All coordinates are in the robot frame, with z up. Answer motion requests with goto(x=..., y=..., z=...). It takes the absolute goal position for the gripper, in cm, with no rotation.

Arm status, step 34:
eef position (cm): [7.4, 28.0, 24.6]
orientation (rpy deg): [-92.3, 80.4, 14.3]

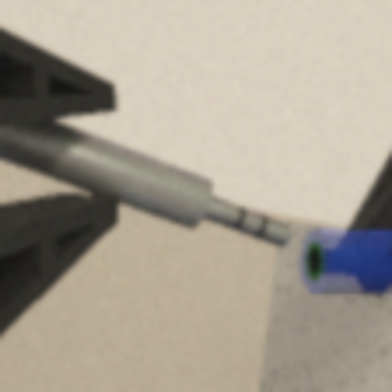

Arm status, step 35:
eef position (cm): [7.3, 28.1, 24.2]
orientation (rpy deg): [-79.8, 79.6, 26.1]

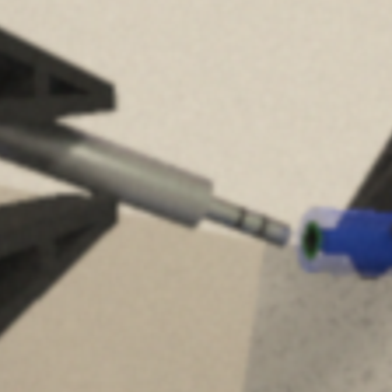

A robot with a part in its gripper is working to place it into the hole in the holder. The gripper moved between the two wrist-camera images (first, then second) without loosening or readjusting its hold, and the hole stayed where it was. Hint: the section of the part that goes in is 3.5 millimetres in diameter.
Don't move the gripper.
goto(x=7.3, y=28.1, z=24.2)
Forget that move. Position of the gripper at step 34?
[7.4, 28.0, 24.6]
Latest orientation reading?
[-79.8, 79.6, 26.1]
